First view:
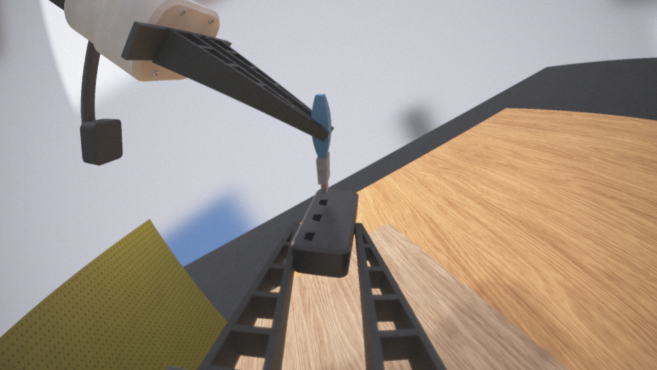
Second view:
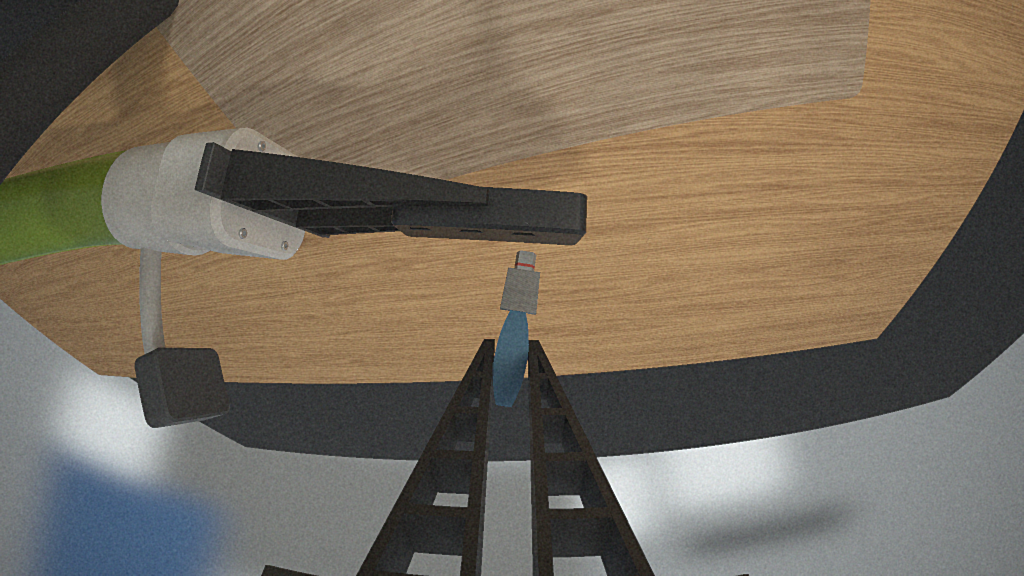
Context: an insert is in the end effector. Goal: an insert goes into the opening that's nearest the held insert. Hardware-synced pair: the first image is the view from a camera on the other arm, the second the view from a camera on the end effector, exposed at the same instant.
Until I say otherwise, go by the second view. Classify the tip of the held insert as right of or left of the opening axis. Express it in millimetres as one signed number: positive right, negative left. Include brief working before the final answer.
Tip at [526, 252], opening at [523, 234]
Gap along the axis ≈ 7.0 mm
Pushed straight in, it lands at [527, 234]
Its miss has a component of 4.2 px right
Scale that way ≈ 2.56 px/mm
Offset = 4.2 / 2.56 = 1.6 mm
Answer: 1.6
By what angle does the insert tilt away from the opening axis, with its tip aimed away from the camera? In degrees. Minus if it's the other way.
3
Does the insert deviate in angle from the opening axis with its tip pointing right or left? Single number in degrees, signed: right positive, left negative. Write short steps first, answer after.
Tip at [526, 252]
50 mm back along its center line: [507, 380]
If it were straight, that would be at [519, 380]
The difference has a component of 12.0 px left
At about 2.61 px/mm, that's 12.0 / 2.61 = 4.6 mm
Its tail end leans asin(4.6 / 50) = 5° that way, so its tip points right
Answer: 5
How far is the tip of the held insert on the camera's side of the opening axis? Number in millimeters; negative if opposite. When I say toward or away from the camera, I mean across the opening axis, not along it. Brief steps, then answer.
The second view: tip at [526, 252], opening at [523, 234]
The first view: tip at [324, 190], opening at [323, 202]
Let g be the gap along the axis, d the offset away from the second view's camera, and s the offset to the right in the second view
s ≈ 1.7 mm
In the second view it looks 7.0 mm out along the axis: 0.98 g + 0.19 d = 7.0
In the first view it looks 0.8 mm across the axis (right is positive): 0.99 d + 0.14 s = 0.8
Solving: g = 7.0 mm, d = 0.6 mm
Answer: -0.6
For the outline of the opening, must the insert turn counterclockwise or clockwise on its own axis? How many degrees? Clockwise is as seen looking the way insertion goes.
0 degrees
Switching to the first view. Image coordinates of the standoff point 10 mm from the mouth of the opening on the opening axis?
[323, 187]
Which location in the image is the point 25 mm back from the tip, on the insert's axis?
[322, 153]
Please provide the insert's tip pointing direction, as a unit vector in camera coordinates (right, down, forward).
[0.04, 0.90, 0.44]
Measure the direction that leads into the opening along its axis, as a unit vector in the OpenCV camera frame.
[-0.03, 0.93, 0.37]
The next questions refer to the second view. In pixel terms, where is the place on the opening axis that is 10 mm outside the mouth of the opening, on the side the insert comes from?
[522, 259]
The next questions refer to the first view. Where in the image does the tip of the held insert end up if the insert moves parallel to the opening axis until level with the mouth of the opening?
[324, 201]
